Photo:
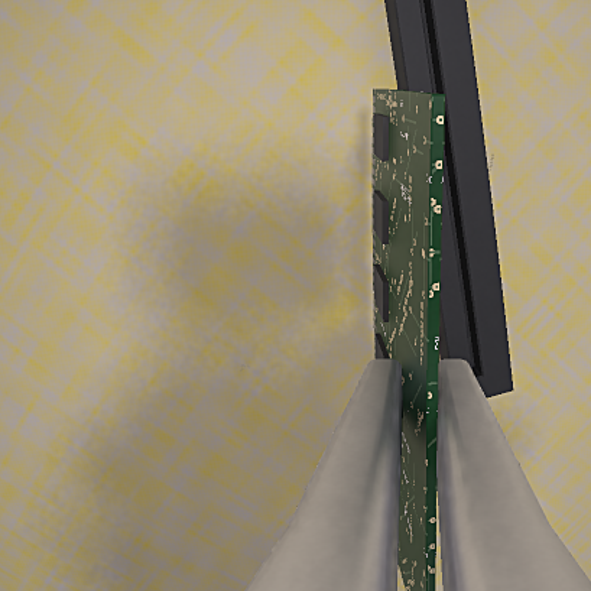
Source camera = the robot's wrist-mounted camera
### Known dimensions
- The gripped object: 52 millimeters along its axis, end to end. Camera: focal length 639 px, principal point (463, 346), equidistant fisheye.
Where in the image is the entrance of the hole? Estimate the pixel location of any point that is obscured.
(452, 189)
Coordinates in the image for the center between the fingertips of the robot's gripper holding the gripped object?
(418, 390)
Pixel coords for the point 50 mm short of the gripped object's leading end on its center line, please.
(428, 440)
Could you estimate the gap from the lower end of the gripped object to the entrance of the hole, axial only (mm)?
9 mm
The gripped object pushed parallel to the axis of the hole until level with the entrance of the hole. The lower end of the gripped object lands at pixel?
(370, 301)
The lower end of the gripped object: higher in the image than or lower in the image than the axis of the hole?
lower
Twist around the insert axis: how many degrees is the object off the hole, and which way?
10°, clockwise
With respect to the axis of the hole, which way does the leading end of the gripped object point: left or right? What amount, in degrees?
right, 3°
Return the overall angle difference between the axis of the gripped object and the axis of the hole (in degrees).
3°
